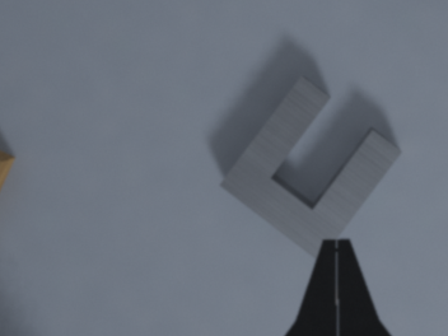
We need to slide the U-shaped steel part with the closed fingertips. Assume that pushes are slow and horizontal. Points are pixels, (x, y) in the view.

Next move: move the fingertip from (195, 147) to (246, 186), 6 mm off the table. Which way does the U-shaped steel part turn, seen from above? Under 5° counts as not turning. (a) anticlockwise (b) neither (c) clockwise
a

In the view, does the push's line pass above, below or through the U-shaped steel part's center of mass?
Below it

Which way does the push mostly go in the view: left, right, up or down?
right
